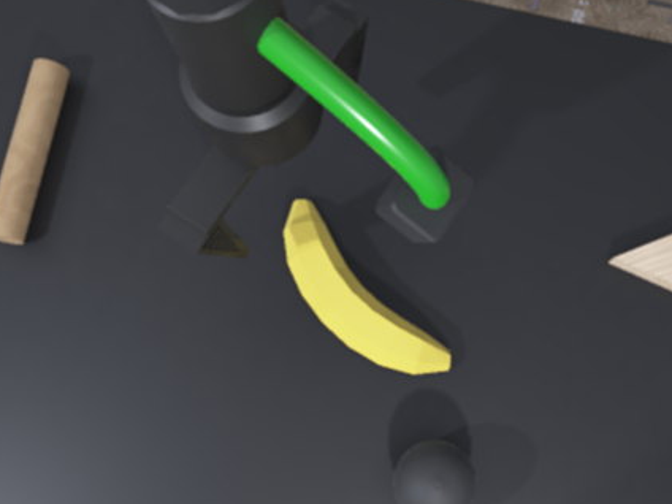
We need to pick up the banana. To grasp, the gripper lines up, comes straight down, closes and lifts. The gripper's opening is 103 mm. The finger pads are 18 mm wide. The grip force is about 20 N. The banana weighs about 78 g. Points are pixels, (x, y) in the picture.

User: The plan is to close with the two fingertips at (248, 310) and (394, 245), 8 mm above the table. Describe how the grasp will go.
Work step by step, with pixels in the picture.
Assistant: Way in: clear.
The fingers overlap it by 21 mm from their tips.
Width at the pads: 34 mm
Once gripped, the pads press on it about 5° from head-on.
Weight: about 78 g
Center of mass: (350, 298), 21 mm horizontally from the middle of where it's gripped
The pads can hold that.
Answer: It's held firmly, and lifts cleanly.
